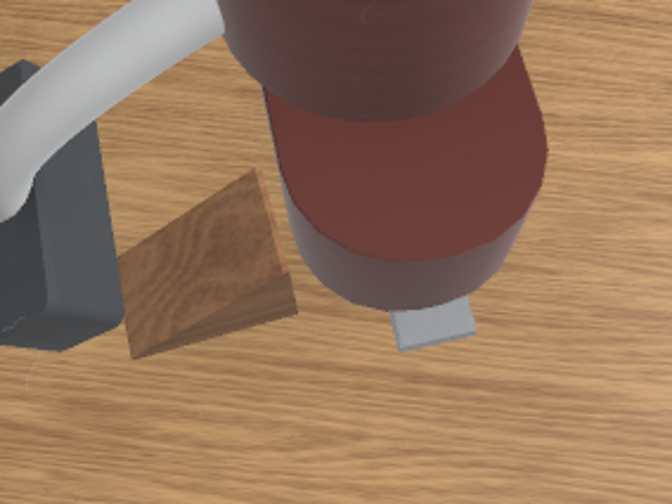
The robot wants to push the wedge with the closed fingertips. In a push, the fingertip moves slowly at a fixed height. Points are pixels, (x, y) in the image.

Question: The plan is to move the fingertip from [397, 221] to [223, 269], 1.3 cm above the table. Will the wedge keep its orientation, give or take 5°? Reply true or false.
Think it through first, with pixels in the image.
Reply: In the image, it goes mostly left.
The center of mass is at [223, 266]. Projected to the push's height, it's at [224, 270].
The push's line passes through the center of mass.
Pushing left, through the center of mass, slides it with almost no turn.
Answer: true
